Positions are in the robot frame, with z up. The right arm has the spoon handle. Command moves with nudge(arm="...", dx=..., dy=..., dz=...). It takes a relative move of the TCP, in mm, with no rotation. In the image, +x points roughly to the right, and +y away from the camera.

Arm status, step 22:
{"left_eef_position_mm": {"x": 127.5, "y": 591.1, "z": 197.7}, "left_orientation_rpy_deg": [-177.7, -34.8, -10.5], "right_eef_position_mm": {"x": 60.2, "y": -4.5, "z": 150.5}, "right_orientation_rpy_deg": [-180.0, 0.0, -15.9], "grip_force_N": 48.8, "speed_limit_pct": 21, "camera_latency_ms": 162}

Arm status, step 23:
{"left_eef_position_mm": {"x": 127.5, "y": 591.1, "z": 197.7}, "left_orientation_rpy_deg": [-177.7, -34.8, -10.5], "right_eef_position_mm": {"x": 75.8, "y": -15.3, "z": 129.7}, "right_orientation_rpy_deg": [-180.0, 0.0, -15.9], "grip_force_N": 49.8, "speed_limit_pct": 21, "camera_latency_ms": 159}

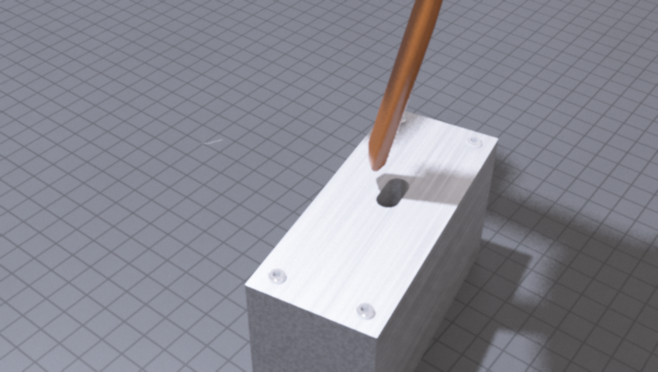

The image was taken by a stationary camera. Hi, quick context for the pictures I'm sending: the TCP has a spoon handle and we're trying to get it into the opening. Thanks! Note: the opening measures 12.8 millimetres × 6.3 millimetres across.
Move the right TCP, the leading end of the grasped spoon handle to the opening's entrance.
nudge(arm="right", dx=5.1, dy=-4.1, dz=-6.7)
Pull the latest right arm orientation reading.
[-180.0, 0.0, -15.9]
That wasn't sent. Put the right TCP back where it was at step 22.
nudge(arm="right", dx=-15.6, dy=10.8, dz=20.8)
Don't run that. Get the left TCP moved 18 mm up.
nudge(arm="left", dx=0.0, dy=0.0, dz=18.0)
